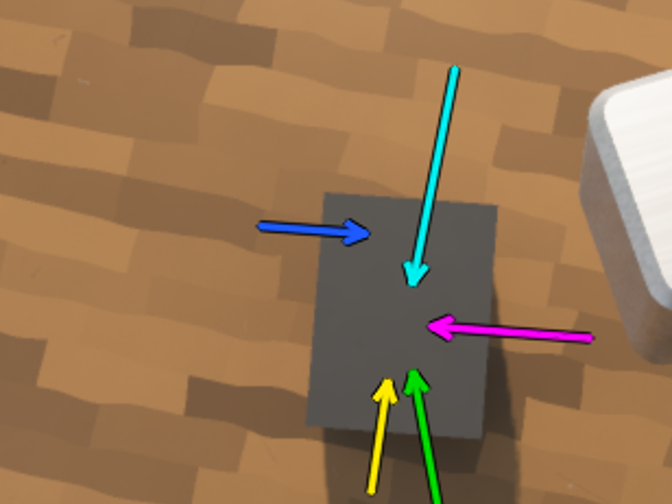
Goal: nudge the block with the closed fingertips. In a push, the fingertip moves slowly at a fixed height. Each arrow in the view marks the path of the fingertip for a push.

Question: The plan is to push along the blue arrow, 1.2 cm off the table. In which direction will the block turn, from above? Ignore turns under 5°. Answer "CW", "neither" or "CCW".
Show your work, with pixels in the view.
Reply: The push goes from (261, 226) to (364, 233).
In the view, it goes mostly right.
The center of mass is at (403, 321). Projected to the push's height, it's at (404, 325).
The push's line passes above the center of mass.
Pushing right, above the center of mass, turns it clockwise.
Answer: CW
